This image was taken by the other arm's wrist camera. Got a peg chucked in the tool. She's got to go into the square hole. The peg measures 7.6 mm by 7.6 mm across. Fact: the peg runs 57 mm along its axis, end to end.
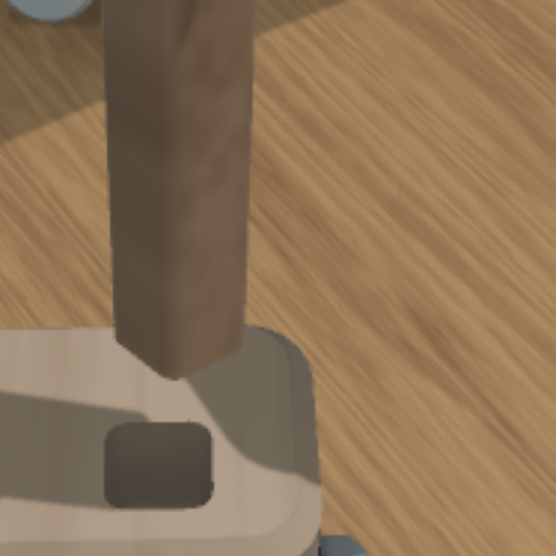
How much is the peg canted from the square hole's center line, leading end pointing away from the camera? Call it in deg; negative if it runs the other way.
-12
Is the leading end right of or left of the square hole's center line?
right
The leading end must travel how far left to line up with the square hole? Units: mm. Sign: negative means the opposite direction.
+2.1
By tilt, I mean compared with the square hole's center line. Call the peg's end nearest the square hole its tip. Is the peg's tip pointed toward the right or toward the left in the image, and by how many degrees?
Toward the left, 2°
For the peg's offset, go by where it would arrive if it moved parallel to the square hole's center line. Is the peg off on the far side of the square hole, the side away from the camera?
Yes
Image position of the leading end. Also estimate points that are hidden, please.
(179, 339)
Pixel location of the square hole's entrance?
(158, 465)
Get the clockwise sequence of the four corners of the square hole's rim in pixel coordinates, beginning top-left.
(105, 423), (211, 420), (214, 508), (103, 510)
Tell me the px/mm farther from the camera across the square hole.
10.1
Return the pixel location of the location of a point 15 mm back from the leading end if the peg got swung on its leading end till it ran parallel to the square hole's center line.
(173, 188)
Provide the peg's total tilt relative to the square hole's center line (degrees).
12
